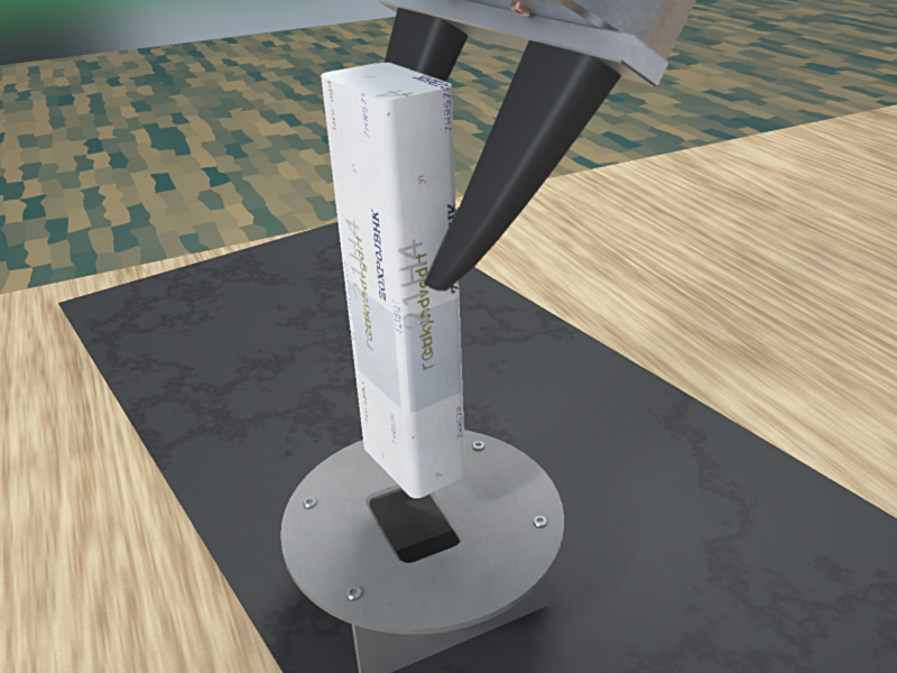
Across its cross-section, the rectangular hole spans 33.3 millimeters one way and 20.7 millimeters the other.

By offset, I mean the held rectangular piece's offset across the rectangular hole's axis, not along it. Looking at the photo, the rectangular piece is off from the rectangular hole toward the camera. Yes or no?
No
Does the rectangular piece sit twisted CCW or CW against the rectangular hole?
It sits twisted 9° CCW.
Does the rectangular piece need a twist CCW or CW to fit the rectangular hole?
It needs a 9° twist CW.
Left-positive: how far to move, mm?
1.7 mm
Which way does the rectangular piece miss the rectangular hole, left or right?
right
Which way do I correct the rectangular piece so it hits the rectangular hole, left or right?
left
